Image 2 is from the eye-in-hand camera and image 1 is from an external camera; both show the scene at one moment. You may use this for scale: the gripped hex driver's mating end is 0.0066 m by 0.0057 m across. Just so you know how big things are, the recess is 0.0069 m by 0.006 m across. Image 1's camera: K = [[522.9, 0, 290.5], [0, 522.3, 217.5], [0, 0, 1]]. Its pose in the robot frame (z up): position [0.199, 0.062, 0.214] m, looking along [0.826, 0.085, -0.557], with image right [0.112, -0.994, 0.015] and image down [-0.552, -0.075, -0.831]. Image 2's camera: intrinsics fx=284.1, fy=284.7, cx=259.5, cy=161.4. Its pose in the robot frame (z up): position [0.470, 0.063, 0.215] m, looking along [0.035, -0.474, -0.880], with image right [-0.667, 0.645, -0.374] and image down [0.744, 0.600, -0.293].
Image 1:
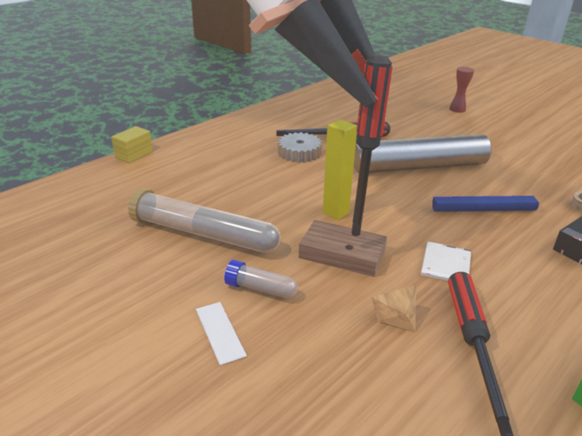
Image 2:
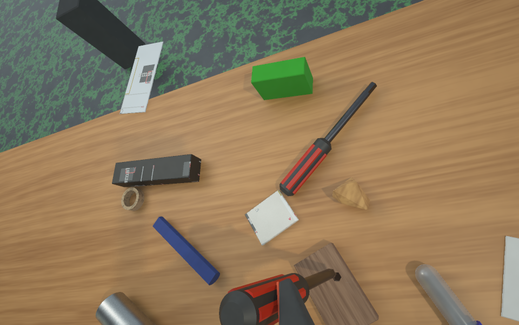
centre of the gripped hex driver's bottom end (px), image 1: (355, 234)
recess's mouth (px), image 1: (349, 247)
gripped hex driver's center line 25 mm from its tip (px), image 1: (359, 202)
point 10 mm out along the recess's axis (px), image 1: (350, 235)
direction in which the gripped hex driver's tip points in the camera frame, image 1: [-0.07, 0.89, 0.44]
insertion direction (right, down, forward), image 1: [-0.01, 0.83, 0.56]
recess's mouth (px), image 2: (336, 276)
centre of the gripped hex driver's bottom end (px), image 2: (330, 273)
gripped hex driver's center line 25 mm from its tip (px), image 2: (320, 278)
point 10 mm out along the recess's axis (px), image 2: (334, 277)
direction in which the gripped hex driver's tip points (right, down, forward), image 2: [0.48, 0.21, 0.85]
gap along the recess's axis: 12 mm
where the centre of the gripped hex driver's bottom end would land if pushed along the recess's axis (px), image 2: (333, 272)
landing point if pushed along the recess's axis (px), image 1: (354, 248)
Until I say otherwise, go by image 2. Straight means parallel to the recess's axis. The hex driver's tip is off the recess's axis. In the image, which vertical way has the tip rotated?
Up
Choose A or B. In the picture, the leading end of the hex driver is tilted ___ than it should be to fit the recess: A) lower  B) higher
B
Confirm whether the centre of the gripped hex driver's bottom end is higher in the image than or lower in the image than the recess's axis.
higher
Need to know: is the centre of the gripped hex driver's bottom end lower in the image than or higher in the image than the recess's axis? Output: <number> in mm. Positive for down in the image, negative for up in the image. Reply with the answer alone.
-3
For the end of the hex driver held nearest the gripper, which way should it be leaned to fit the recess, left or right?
right
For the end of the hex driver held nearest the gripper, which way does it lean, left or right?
left
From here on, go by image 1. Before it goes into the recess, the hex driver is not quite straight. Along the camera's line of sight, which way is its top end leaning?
Away from the camera
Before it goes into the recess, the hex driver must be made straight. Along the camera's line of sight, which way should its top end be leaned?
Toward the camera
